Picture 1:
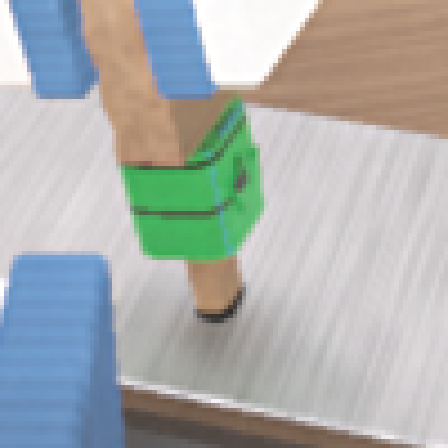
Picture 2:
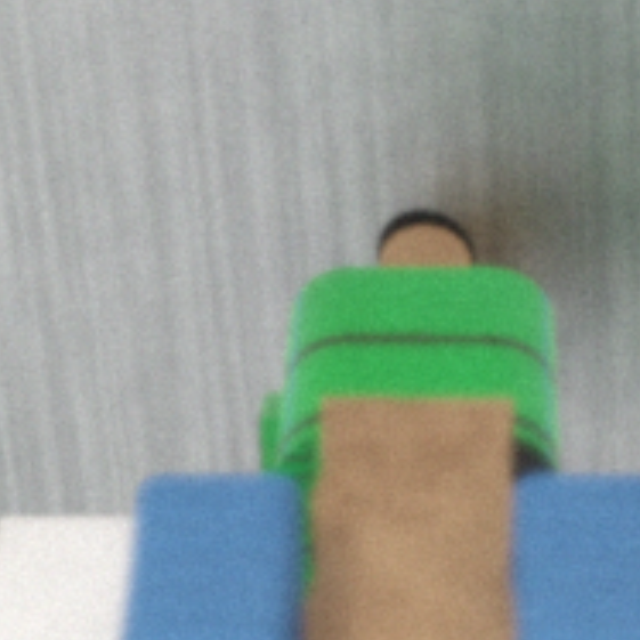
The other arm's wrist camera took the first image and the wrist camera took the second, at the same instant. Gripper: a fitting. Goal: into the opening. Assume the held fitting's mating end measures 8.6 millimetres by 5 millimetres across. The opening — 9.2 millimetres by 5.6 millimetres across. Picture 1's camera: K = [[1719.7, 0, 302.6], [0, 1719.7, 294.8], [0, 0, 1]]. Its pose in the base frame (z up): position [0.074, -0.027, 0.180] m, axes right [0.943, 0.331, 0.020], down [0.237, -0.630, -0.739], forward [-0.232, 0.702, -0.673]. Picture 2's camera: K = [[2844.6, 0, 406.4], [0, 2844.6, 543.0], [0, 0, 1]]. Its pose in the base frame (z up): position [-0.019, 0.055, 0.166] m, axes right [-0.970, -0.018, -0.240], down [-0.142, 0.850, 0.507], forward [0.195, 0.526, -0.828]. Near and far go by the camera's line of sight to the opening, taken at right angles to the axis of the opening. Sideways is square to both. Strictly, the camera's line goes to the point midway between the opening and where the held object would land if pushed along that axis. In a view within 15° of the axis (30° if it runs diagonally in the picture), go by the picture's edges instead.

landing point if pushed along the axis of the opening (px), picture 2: [428, 285]
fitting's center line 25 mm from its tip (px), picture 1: [180, 125]
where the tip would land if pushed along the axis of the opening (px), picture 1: [219, 298]
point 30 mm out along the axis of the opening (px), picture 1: [216, 110]
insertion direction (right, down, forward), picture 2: [0.24, -0.51, 0.83]
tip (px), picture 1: [219, 294]
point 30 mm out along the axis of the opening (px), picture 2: [275, 566]
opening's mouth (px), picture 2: [427, 285]
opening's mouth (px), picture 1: [219, 298]
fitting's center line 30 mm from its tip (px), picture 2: [415, 627]
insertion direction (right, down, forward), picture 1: [-0.02, 0.74, 0.67]
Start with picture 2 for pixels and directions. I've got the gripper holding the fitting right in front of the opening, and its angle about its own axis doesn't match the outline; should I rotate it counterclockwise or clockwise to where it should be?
Rotate it 4° counterclockwise.
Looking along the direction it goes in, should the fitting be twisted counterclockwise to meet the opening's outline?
Yes.
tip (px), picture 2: [424, 291]
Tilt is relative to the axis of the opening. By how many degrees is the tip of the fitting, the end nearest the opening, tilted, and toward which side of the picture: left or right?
13° to the left
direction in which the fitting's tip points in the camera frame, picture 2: [0.02, -0.59, 0.81]
